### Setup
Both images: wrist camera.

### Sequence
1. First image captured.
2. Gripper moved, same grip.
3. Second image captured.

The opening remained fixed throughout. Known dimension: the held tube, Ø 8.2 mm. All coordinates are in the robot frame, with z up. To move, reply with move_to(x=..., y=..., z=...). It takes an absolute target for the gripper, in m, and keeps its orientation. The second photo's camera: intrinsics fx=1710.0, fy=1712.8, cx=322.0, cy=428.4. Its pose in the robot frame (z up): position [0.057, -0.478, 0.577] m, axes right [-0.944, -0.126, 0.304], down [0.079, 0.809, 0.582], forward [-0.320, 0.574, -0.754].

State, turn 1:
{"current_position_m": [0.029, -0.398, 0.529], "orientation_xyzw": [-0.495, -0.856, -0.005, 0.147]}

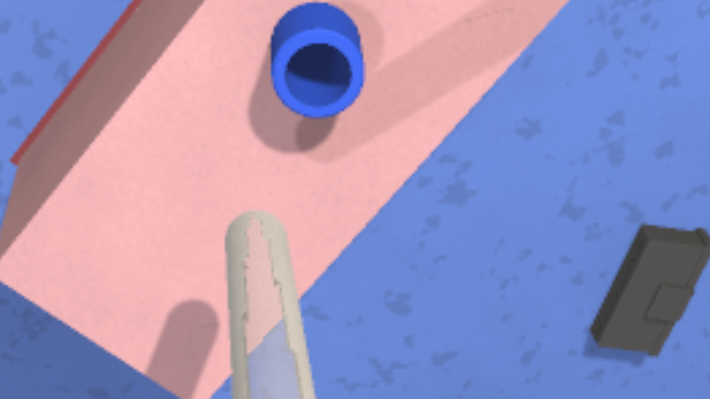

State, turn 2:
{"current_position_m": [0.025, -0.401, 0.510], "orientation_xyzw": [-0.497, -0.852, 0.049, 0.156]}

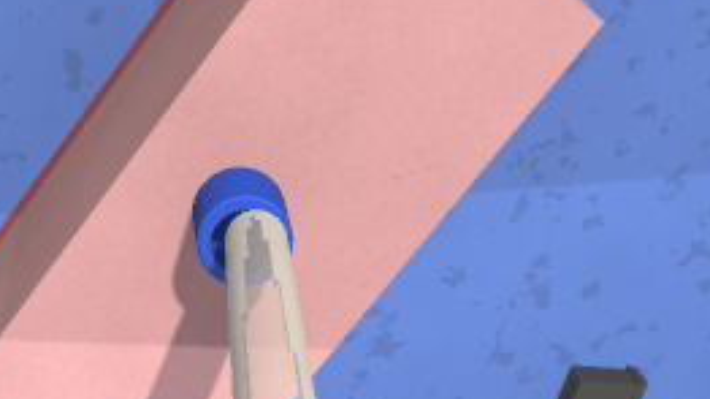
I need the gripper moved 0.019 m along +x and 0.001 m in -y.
move_to(x=0.044, y=-0.402, z=0.510)
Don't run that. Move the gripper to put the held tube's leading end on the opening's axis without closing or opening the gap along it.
move_to(x=0.026, y=-0.400, z=0.510)
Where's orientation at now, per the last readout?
[-0.497, -0.852, 0.049, 0.156]
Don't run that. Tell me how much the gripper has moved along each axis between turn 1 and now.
[-0.004, -0.003, -0.019]
